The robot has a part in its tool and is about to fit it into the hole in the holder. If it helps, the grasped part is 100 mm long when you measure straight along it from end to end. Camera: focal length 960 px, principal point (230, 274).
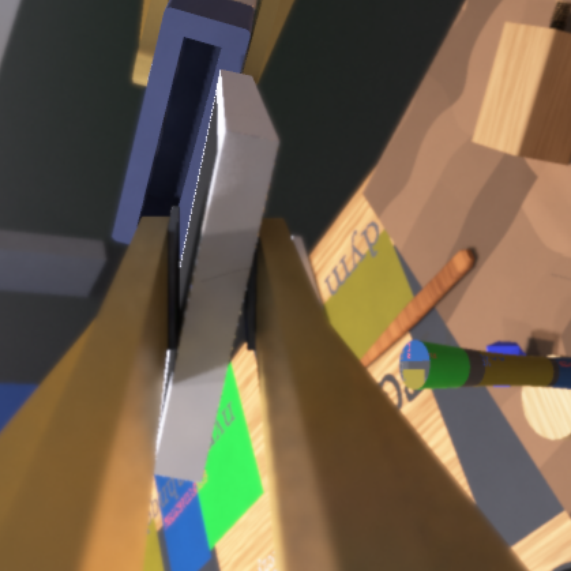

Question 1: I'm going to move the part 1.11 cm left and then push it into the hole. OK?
Not yet. Swing the part's tail end 15° away from the camera, pivoting on its tip. Turn it 3° clockwise, as seen from its tail end. Then make that move, and guide it straight in.

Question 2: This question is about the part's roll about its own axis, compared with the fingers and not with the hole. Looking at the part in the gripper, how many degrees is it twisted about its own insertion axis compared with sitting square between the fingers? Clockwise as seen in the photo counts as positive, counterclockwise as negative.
11°

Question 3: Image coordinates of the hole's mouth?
(176, 142)

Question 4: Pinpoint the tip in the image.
(213, 180)

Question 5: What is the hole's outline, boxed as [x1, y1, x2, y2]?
[136, 36, 221, 236]

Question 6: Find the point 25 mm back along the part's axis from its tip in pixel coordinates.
(213, 202)

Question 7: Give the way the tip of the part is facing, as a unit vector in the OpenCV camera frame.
[-0.02, -0.29, 0.96]

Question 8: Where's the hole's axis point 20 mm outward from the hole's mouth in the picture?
(166, 175)

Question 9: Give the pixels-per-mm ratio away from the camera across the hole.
3.6

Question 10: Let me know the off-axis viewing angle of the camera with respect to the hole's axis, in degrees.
24

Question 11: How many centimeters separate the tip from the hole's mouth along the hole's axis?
1.65 cm

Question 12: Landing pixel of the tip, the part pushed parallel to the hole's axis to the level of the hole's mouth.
(219, 152)
